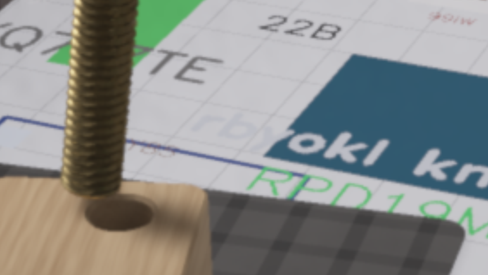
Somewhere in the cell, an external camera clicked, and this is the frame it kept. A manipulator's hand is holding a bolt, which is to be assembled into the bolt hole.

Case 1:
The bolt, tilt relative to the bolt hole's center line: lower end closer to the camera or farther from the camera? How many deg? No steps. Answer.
farther, 2°

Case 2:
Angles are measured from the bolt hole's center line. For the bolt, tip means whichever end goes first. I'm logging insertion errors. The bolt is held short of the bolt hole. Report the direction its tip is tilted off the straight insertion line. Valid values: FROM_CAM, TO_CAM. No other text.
FROM_CAM

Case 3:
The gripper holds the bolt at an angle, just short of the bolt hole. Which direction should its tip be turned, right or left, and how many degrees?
Right, 8 degrees

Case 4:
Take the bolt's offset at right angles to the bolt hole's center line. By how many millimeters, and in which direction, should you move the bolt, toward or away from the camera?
8 mm toward the camera

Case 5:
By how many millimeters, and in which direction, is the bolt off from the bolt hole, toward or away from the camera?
8 mm away from the camera

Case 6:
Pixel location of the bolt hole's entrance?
(121, 212)

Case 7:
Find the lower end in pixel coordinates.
(91, 183)

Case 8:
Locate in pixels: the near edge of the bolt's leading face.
(92, 199)

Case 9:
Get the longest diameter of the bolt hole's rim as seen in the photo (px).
64 px

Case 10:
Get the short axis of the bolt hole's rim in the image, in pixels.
33 px

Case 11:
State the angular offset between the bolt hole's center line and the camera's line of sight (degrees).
59°

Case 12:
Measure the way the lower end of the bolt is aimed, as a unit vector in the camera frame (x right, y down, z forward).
[-0.10, 0.85, 0.52]

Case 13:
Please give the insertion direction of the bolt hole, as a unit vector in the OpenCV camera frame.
[0.05, 0.86, 0.50]

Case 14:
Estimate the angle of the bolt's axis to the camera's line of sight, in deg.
58°

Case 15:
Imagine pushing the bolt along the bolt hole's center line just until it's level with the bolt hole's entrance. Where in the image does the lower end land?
(92, 201)

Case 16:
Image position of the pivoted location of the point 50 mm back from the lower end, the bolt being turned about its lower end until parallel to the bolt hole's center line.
(78, 42)

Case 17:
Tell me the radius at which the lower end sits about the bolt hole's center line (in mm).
12 mm
